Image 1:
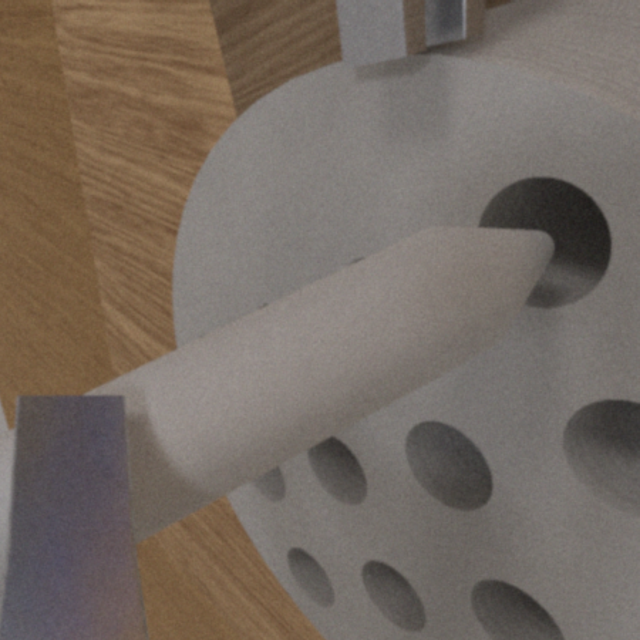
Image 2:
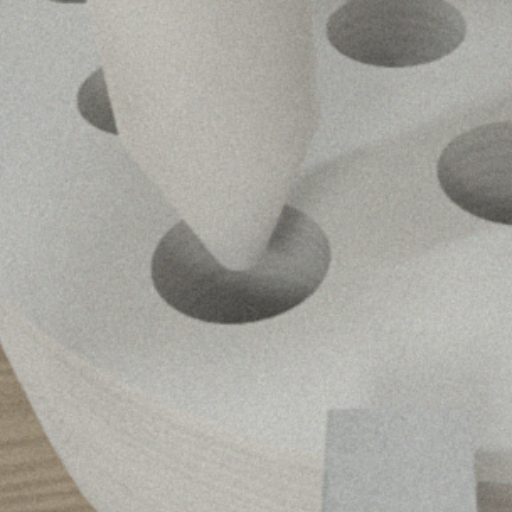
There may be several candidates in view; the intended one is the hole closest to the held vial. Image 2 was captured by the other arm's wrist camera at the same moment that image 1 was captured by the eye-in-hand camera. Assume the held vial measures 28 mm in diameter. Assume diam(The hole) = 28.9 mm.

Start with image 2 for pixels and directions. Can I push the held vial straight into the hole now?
Yes. It's lined up and straight, so push it straight in.
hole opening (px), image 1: (538, 244)
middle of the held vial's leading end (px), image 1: (538, 246)
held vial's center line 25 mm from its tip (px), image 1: (451, 291)
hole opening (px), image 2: (241, 258)
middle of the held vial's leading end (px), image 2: (240, 256)
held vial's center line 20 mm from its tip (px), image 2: (224, 149)
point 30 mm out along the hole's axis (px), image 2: (210, 94)
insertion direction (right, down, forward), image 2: [0.01, 0.62, 0.79]
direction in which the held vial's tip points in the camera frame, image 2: [-0.01, 0.65, 0.76]
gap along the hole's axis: 0.3 mm
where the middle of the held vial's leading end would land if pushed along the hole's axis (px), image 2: (240, 257)
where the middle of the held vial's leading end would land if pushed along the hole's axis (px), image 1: (539, 246)
